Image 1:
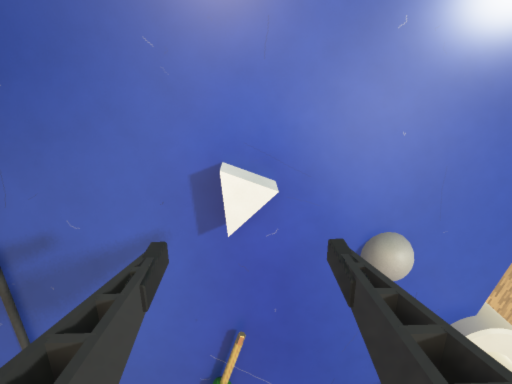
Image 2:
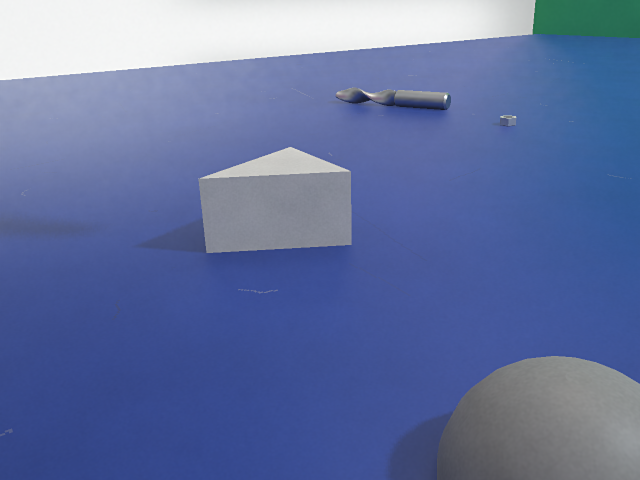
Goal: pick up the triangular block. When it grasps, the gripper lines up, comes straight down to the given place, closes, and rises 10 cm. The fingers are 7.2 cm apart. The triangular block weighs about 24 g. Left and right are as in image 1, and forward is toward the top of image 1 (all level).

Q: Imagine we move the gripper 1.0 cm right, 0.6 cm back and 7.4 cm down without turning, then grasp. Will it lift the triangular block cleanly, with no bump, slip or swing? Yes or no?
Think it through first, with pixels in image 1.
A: Open fingertips: (209, 205) and (314, 204)
Their height above the table: 3.6 cm
Way in: clear.
Between the pads: nothing. They close 0.9 cm short of it.
Answer: No

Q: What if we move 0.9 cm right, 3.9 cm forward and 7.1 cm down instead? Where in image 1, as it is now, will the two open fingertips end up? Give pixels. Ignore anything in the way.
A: (204, 140) and (318, 139)

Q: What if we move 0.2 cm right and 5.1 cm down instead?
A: (191, 210) and (310, 208)
